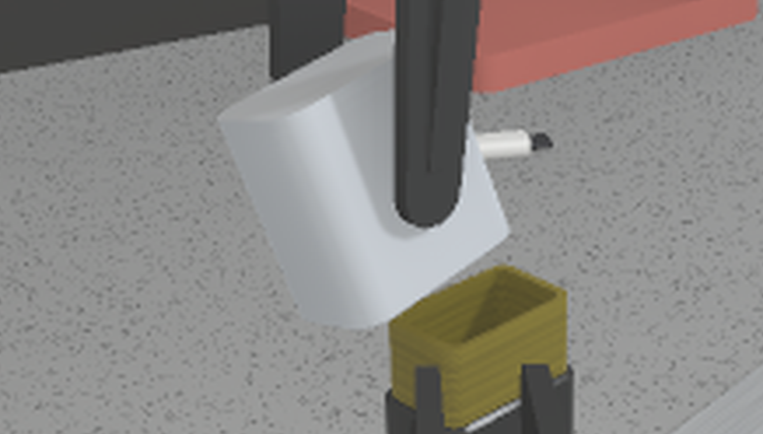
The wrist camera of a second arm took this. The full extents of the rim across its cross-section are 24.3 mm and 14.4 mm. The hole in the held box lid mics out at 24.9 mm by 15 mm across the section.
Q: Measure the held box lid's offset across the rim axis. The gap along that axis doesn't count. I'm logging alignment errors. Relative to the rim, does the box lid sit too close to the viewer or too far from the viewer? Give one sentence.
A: It sits too close to the viewer.
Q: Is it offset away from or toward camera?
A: Toward
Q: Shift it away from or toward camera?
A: Away
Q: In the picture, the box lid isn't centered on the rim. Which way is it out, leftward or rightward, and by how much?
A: Leftward, 10.1 mm
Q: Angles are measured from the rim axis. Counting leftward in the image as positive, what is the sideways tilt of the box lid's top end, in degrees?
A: 18°
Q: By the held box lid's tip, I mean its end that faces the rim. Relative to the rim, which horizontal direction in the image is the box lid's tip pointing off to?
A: Right
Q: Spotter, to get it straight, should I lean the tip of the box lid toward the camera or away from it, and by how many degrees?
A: Away from the camera, 5°
